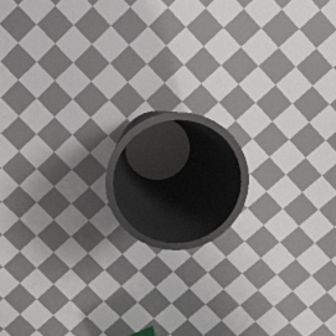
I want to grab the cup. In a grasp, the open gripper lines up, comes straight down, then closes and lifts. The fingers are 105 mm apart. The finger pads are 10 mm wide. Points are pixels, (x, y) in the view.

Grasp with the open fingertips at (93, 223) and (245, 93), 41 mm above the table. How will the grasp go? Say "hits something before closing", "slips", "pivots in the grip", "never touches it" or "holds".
holds
